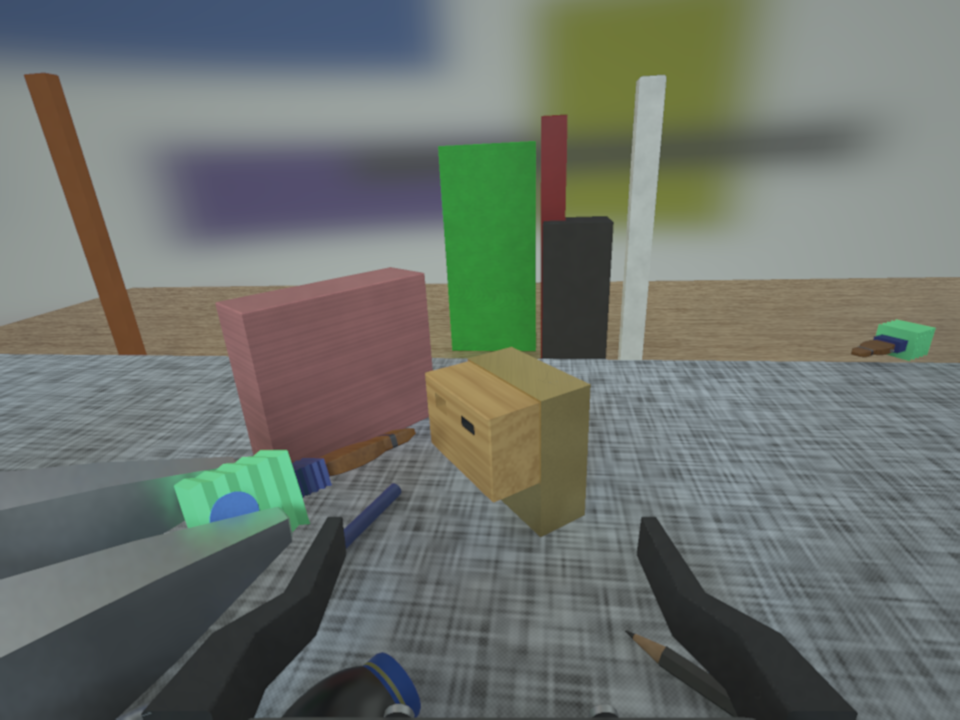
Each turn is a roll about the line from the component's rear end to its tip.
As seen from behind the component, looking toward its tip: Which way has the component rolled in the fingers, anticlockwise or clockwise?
Anticlockwise
